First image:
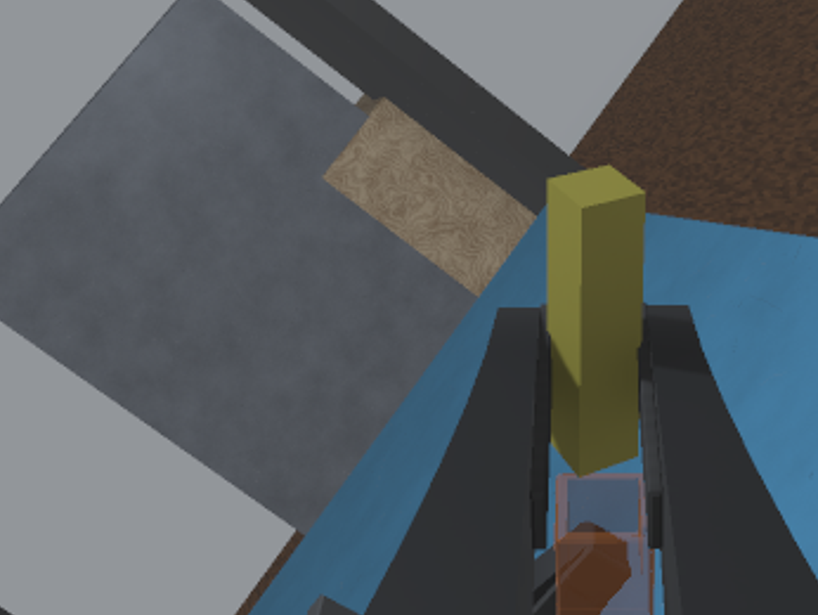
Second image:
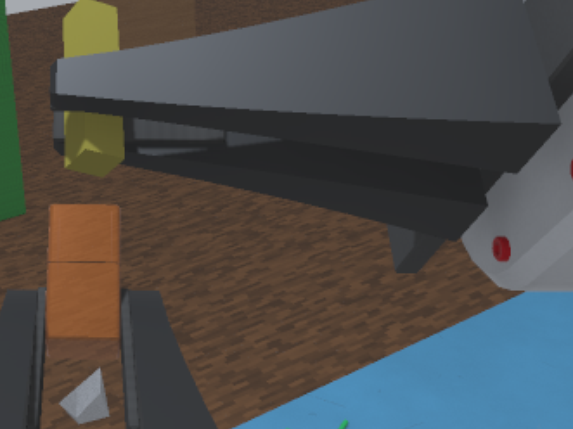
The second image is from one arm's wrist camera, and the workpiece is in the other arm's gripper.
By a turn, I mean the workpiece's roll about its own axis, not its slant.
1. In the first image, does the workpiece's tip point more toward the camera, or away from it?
away
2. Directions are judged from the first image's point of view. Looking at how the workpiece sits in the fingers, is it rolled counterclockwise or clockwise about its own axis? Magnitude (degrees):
counterclockwise, 29°
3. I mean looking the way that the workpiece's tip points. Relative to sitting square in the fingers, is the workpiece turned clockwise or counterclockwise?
counterclockwise
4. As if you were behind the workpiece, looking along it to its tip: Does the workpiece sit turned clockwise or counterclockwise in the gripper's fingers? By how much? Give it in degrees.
counterclockwise, 29°
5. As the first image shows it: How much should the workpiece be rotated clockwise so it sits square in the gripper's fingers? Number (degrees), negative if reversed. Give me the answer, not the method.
+29
